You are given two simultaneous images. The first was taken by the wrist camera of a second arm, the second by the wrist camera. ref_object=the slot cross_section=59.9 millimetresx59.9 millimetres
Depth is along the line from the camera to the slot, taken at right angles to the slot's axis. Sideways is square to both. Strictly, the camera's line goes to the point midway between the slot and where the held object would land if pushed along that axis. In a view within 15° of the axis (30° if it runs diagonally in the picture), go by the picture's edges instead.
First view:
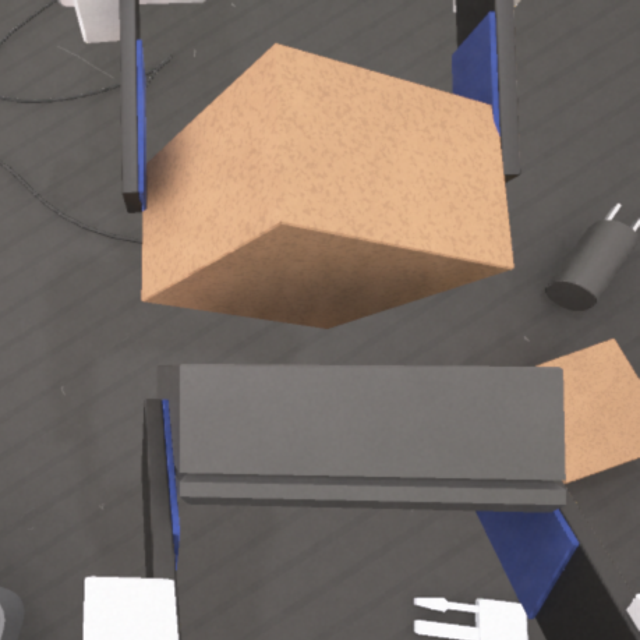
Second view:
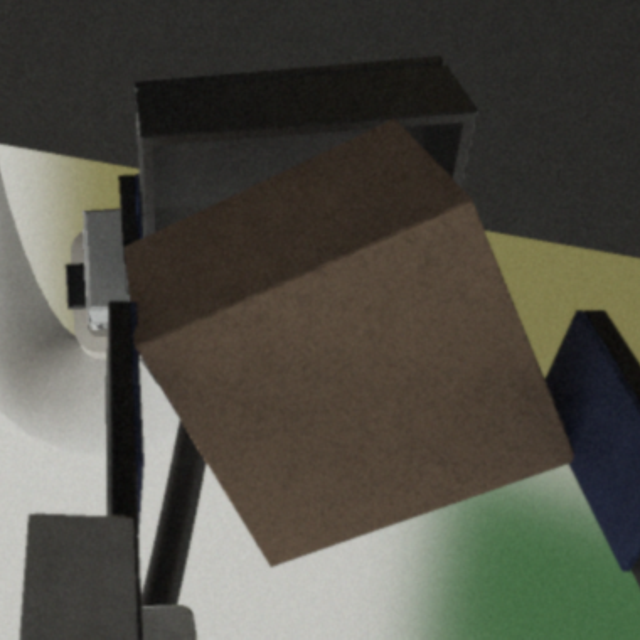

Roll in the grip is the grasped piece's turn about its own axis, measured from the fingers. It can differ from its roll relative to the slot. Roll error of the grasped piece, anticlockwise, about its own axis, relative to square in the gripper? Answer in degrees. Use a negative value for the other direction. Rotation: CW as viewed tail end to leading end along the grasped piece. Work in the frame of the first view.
29
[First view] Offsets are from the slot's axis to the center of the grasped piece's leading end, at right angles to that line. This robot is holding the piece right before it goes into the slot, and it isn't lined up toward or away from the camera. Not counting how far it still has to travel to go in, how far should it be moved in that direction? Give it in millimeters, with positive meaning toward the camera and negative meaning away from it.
+2.6 mm
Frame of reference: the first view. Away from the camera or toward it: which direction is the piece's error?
Away from the camera.
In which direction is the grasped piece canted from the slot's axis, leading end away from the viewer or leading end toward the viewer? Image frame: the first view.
Toward
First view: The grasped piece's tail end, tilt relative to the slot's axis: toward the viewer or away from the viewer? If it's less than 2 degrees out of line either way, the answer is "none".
Away
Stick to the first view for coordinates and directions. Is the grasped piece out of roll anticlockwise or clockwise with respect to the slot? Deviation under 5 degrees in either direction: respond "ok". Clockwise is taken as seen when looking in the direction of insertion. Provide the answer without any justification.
Anticlockwise
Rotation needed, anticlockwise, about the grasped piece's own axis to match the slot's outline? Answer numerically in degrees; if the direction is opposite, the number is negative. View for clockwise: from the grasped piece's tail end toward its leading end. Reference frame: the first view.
-24
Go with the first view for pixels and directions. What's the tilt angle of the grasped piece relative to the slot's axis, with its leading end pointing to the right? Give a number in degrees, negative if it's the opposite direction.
2
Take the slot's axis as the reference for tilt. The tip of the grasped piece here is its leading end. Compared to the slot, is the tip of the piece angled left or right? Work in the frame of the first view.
Right.
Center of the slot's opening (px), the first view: [316, 366]
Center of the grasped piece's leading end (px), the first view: [309, 287]
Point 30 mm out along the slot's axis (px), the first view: [315, 228]
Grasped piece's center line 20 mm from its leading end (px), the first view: [305, 203]
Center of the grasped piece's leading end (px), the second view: [309, 295]
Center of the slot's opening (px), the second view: [295, 251]
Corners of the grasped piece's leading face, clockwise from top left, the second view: [124, 246], [394, 118], [490, 342], [238, 441]
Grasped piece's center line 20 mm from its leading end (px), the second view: [334, 350]
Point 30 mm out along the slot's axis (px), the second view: [324, 349]
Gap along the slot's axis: 17.4 mm
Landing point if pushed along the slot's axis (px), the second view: [293, 241]
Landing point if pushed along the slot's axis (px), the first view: [309, 366]
